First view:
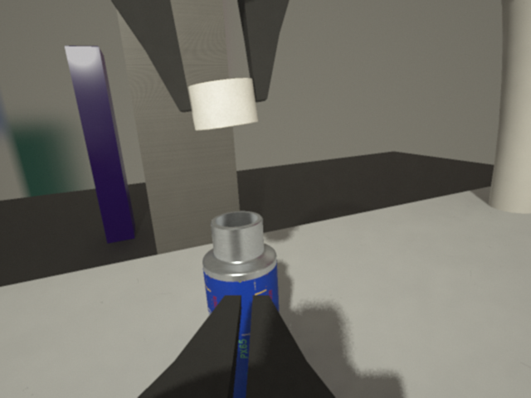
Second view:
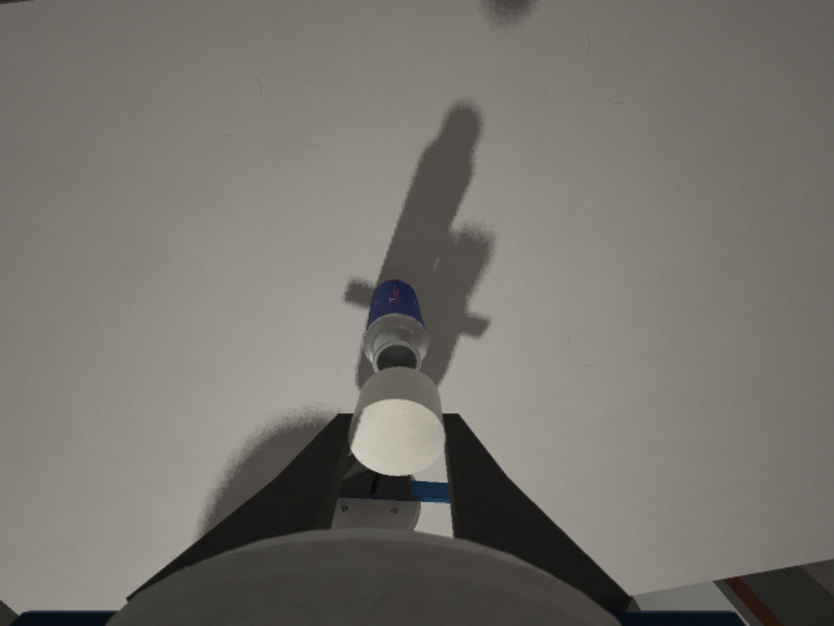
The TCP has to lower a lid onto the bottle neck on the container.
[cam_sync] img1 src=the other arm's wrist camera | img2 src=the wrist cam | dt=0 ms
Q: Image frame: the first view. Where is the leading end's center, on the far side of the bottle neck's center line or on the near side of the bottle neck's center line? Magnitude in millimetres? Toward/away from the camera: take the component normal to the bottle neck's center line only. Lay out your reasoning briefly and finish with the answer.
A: The first view: leading end at [227, 125], bottle neck at [236, 219]
The second view: leading end at [399, 401], bottle neck at [396, 362]
Let g be the gap along the axis, d the offset away from the first view's camera, and s the offset to the right in the first view
s ≈ -0.8 mm
In the first view it looks 45.3 mm out along the axis: 0.94 g + 0.34 d = 45.3
In the second view it looks 14.5 mm out along the axis: 0.5 g - 0.86 d + 0.12 s = 14.5
Solving: g = 44.9 mm, d = 9.1 mm
=> far side, 9.1 mm
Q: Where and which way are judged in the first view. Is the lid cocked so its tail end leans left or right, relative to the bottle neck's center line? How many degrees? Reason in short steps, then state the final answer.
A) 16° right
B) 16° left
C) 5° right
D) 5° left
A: Leading end at [227, 125]
10 mm back along its center line: [223, 104]
If it were straight, that would be at [225, 104]
The difference has a component of 1.8 px left
At about 2.12 px/mm, that's 1.8 / 2.12 = 0.8 mm
Its tail end leans asin(0.8 / 10) = 5° that way, so its leading end points right
=> D
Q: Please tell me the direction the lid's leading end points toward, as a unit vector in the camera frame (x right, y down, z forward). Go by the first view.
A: [0.14, 0.95, 0.28]
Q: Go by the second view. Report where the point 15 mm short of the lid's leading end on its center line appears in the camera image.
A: [397, 430]
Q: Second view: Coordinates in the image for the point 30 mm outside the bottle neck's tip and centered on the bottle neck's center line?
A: [398, 398]
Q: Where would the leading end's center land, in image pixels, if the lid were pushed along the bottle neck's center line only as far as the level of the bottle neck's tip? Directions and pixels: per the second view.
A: [397, 347]
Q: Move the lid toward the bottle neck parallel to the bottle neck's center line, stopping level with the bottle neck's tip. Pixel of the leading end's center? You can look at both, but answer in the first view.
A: [234, 213]
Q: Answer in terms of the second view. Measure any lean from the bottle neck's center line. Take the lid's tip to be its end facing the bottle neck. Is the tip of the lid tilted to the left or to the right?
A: The tip is tilted to the right.
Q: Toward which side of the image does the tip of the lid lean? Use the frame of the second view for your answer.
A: Right
